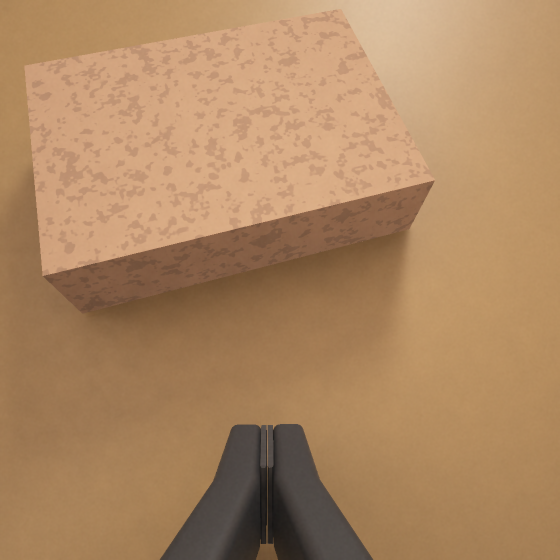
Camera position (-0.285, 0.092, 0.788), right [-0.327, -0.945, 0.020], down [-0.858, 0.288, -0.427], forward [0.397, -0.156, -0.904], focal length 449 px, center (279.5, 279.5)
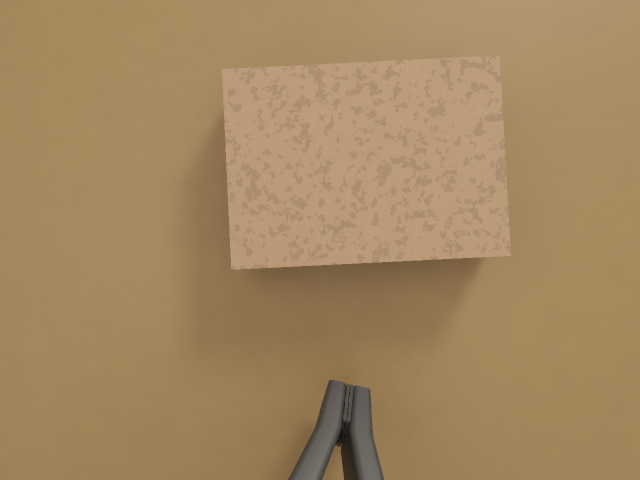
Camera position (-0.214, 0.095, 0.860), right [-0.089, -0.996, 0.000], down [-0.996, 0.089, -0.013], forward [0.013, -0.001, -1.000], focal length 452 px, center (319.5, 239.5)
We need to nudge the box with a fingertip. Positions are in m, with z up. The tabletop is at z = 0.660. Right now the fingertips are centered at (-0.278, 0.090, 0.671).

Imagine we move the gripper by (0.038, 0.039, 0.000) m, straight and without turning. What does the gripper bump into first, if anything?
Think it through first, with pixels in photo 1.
Path of the gripper's tip: (267, 459) to (82, 364)
Height above the table: 0.011 m to 0.011 m
Nothing is in the way.
Answer: Nothing
